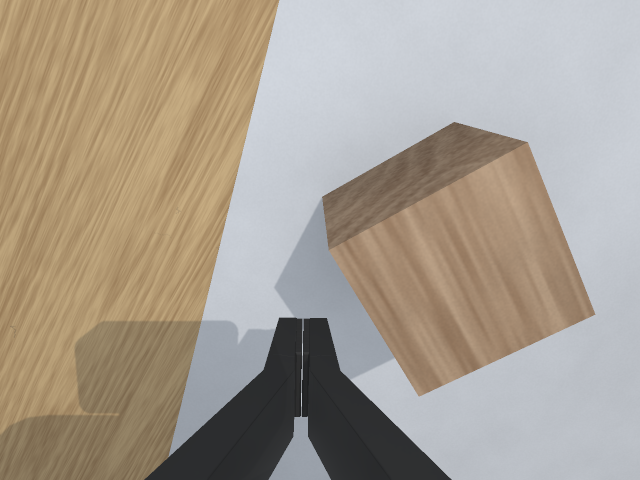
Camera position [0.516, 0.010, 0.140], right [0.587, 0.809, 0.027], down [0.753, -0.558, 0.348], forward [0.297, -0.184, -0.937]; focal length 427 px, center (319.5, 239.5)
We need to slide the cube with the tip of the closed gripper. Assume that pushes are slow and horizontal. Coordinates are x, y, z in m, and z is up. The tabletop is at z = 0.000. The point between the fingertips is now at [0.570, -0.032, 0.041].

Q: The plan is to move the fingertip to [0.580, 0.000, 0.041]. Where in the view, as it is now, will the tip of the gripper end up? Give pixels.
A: [420, 313]

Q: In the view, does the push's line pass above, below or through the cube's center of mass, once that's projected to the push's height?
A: Below it

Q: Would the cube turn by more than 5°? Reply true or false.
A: true
